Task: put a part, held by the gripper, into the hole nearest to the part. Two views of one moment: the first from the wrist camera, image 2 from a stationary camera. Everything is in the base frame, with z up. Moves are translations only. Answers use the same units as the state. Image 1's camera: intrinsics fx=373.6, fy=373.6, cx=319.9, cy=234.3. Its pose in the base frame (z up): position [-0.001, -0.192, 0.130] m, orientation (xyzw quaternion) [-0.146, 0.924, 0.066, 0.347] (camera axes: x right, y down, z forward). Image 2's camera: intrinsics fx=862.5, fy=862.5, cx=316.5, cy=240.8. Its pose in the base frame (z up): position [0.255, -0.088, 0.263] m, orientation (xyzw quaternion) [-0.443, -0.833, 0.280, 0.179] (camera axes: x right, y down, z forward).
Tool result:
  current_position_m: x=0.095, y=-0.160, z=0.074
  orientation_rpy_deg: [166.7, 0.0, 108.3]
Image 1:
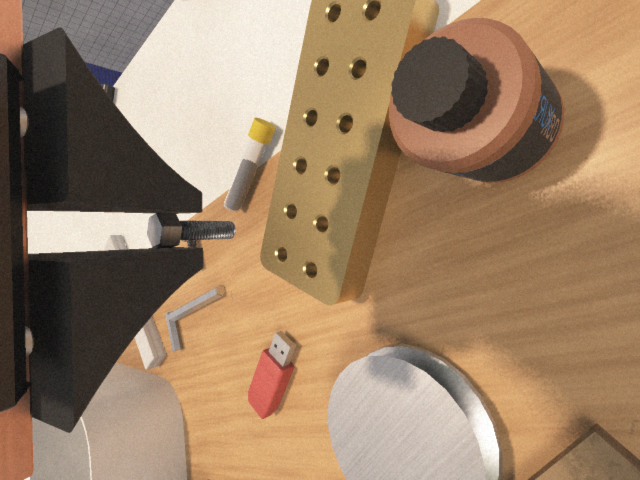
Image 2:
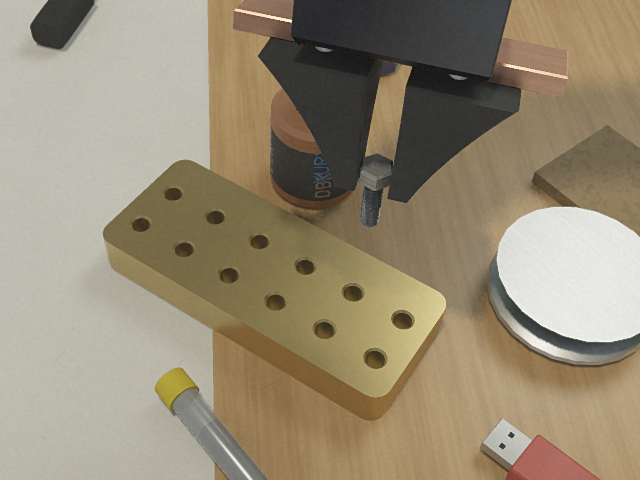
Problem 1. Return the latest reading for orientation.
[166.7, 0.0, 108.3]

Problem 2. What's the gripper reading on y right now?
-0.160

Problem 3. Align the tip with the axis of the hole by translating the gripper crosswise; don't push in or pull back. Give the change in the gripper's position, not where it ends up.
x=-0.001, y=-0.002, z=0.000
